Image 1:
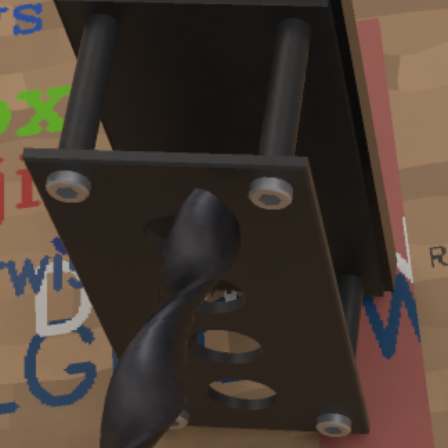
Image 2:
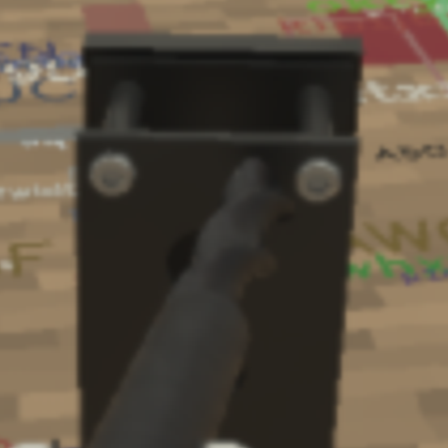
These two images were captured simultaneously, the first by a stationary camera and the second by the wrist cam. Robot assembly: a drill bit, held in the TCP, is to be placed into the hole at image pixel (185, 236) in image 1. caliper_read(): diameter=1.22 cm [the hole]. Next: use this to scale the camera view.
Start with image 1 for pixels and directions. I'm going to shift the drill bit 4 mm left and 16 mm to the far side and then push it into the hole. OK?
Not yet. Tilt the drill bit's back end 9 degrees right and 10 degrees to the far side, pivoting on its leading end. Then make that move, and slide it straight in.
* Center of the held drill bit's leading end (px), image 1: (216, 211)
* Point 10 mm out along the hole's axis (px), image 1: (174, 298)
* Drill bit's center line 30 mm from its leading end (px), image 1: (149, 387)
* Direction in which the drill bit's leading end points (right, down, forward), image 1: [0.20, -0.71, 0.68]
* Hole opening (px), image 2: (208, 266)
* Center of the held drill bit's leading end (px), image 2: (264, 190)
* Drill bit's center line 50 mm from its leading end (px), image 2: (214, 303)
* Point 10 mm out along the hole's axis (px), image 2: (205, 300)
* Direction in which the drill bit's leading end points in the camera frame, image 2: [0.23, -0.35, 0.91]
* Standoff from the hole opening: 4 mm
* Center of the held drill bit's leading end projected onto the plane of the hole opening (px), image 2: (264, 178)
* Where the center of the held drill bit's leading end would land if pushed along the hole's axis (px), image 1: (220, 187)
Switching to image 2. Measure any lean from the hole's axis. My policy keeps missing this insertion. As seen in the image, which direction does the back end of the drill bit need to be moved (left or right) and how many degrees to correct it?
Right, 7 degrees
